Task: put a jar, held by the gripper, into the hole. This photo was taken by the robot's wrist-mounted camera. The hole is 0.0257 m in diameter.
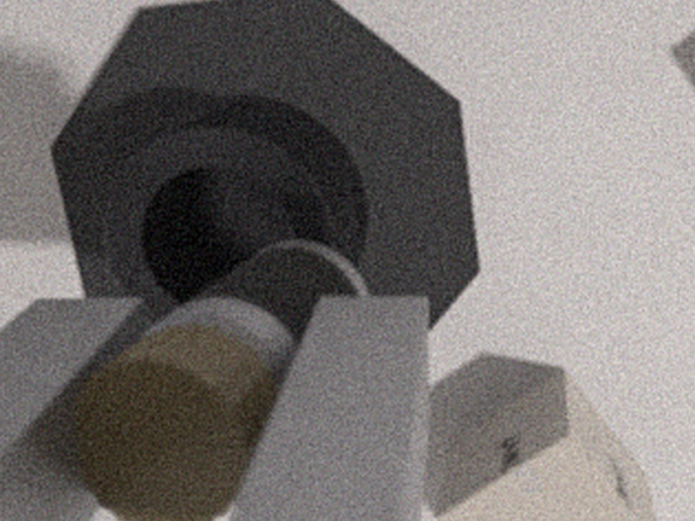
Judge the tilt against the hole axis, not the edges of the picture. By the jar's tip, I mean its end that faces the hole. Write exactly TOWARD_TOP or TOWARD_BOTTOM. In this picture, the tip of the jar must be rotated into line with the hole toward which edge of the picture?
TOWARD_TOP
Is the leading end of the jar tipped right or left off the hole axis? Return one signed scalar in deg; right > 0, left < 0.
5
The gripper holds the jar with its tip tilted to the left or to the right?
The tip is tilted to the right.
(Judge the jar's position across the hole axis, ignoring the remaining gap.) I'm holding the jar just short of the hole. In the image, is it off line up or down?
down
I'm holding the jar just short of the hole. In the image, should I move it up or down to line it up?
up
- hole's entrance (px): (218, 243)
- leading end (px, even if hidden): (306, 305)
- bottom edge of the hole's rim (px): (224, 318)
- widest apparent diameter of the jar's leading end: 113 px
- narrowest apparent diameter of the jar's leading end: 103 px
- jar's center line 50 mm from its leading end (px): (167, 437)
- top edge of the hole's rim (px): (212, 166)
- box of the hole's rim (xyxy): [141, 166, 296, 317]
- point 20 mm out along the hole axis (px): (178, 281)
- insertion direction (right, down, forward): [0.06, -0.30, 0.95]
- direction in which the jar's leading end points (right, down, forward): [0.15, -0.26, 0.95]
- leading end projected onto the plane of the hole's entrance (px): (317, 287)
